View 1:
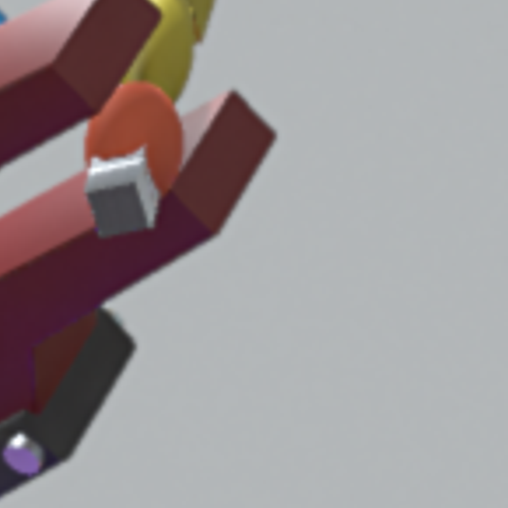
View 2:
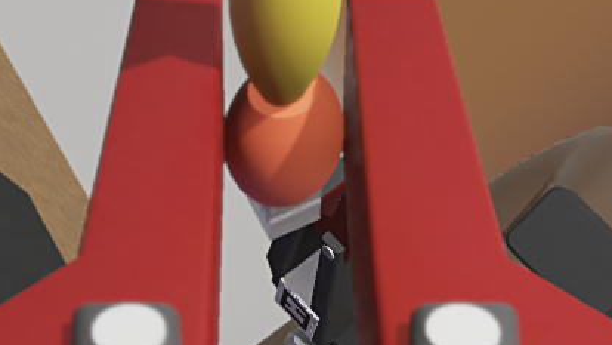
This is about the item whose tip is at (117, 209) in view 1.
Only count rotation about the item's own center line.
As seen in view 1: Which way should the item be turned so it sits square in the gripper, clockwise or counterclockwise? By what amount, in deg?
26° counterclockwise
